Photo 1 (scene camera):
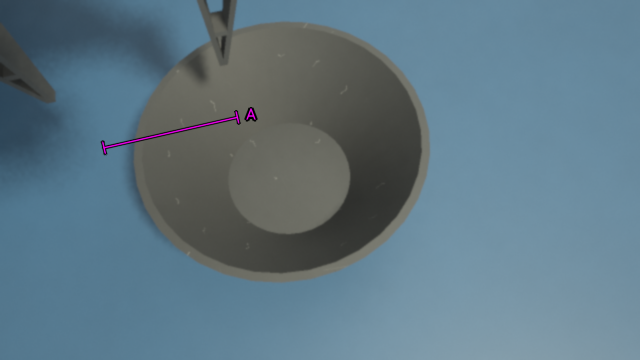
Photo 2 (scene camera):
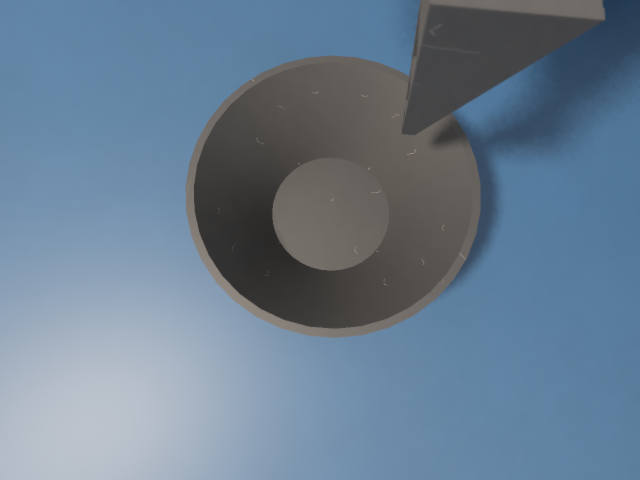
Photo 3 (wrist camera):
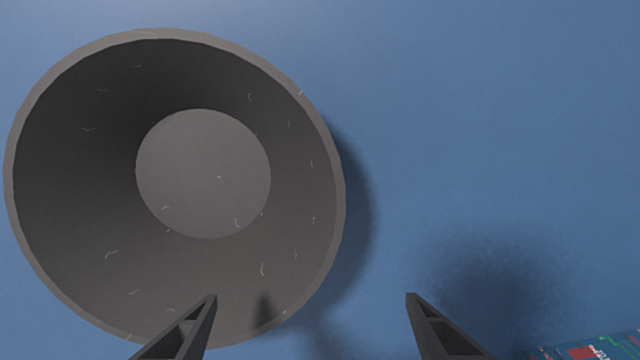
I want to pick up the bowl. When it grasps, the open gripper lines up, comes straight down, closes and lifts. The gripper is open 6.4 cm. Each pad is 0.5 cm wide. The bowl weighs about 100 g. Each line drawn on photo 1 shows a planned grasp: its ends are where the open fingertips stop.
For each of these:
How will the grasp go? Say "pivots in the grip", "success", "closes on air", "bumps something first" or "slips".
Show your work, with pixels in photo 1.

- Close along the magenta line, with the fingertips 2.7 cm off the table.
Open fingertips: (104, 147) and (237, 117)
Way in: clear.
The fingers overlap it by 1.9 cm from their tips.
Width at the pads: 2.1 cm
Once gripped, the pads press on it about 30° from head-on.
Weight: about 100 g
Center of mass: (286, 161), 5.6 cm horizontally from the middle of where it's gripped
That's more twist than the pads can resist.
Answer: pivots in the grip
